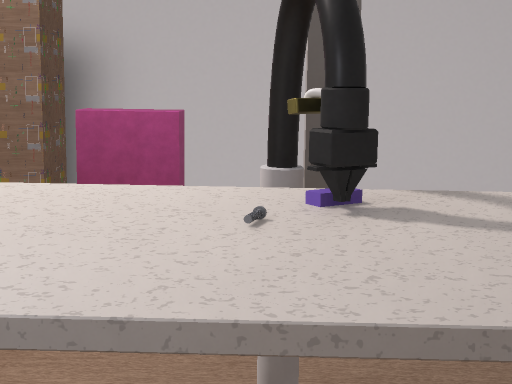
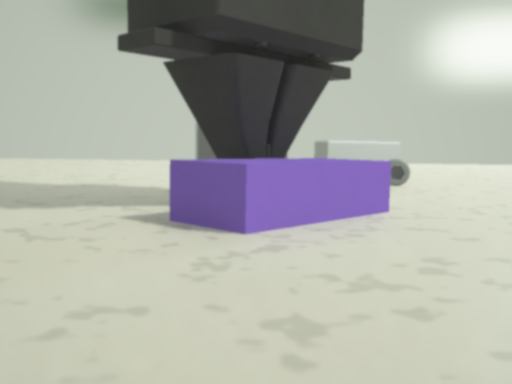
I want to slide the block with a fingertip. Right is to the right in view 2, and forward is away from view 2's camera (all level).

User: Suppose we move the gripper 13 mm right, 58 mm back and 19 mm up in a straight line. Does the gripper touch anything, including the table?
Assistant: Yes.
